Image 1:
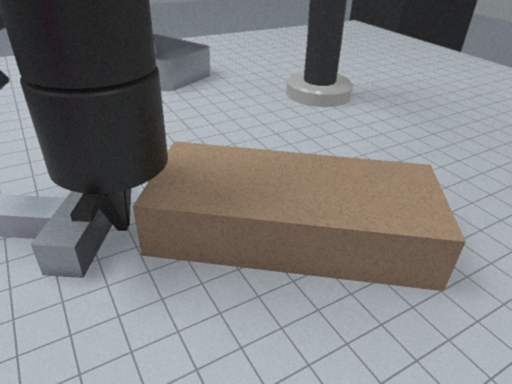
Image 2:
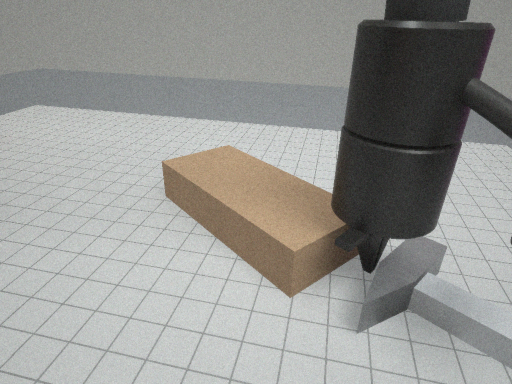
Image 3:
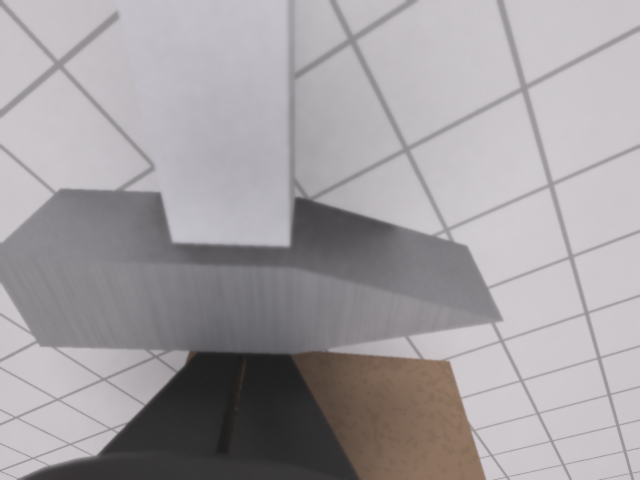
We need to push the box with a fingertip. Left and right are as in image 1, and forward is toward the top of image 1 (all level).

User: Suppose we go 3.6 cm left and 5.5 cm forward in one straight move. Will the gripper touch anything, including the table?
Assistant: Yes.
